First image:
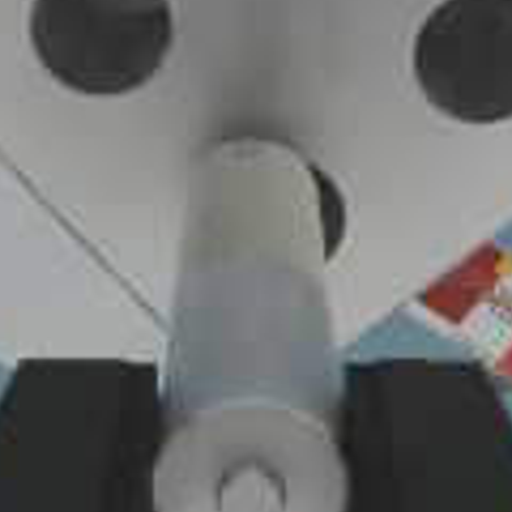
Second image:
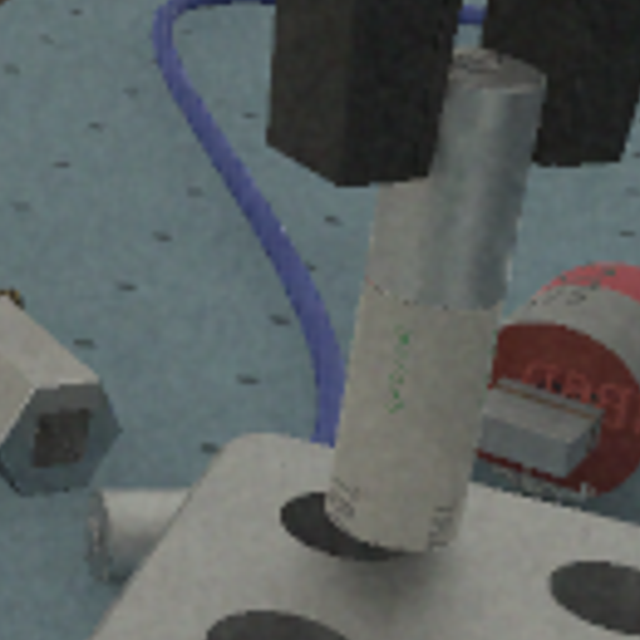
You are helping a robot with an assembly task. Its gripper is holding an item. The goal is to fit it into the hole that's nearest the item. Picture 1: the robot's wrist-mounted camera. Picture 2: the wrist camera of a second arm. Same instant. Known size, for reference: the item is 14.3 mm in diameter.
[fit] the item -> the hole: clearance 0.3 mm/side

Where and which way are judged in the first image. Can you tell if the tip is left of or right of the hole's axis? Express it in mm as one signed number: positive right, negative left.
-2.8
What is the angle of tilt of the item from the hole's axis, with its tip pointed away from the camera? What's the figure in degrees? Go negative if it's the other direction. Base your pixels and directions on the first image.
-1
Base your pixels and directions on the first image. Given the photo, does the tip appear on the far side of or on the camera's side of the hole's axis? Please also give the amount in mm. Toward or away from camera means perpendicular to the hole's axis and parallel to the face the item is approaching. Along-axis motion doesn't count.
3.3 mm to the camera's side
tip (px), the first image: (251, 199)
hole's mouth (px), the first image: (277, 219)
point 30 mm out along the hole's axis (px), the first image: (283, 361)
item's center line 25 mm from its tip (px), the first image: (251, 314)
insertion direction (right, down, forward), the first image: [0.00, -0.26, 0.96]
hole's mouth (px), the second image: (349, 525)
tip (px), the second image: (392, 520)
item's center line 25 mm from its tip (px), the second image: (431, 301)
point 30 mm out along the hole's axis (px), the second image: (397, 265)
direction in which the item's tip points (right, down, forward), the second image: [-0.11, 0.93, 0.35]
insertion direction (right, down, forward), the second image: [-0.12, 0.92, 0.36]
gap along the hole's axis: 1.9 mm
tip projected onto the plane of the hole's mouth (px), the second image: (388, 535)
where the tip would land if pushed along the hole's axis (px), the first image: (251, 192)
